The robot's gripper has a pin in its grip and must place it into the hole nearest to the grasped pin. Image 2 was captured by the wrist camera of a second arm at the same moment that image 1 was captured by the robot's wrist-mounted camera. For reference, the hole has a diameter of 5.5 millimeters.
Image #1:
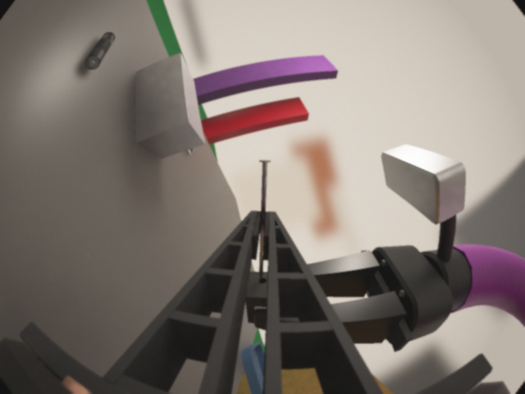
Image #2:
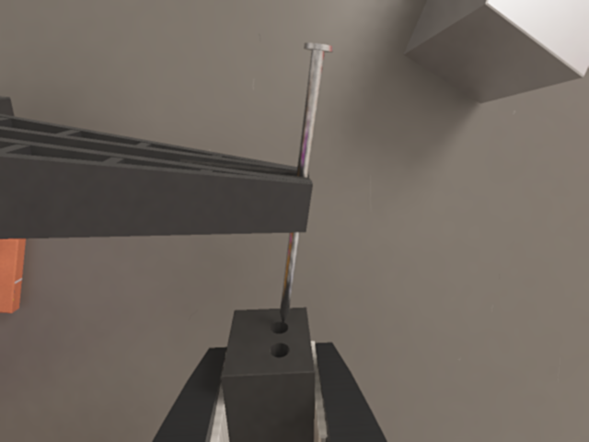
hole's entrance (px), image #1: [262, 280]
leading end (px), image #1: [260, 278]
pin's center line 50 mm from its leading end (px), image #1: [263, 206]
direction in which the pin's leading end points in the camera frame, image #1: [-0.03, 0.96, 0.26]
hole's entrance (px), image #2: [279, 327]
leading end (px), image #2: [282, 322]
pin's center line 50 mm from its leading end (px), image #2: [303, 161]
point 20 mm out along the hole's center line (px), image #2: [277, 269]
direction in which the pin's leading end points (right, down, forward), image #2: [-0.12, 0.91, 0.39]
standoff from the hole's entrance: 0.9 mm
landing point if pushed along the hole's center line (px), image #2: [283, 325]
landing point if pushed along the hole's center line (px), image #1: [260, 279]

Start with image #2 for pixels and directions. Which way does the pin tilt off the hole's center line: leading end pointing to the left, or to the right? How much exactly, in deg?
left, 7 degrees

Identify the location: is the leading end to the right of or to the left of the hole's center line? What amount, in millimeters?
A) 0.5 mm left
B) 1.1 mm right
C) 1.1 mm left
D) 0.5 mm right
B

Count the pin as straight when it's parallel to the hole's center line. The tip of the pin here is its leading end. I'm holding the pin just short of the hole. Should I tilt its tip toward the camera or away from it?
Toward the camera.

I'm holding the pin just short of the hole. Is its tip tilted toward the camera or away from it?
Away from the camera.

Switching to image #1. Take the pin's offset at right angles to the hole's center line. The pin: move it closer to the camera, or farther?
Closer

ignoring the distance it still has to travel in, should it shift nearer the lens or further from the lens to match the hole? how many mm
nearer the lens, 1.2 mm

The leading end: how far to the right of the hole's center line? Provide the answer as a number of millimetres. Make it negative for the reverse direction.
-1.0

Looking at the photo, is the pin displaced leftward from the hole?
Yes
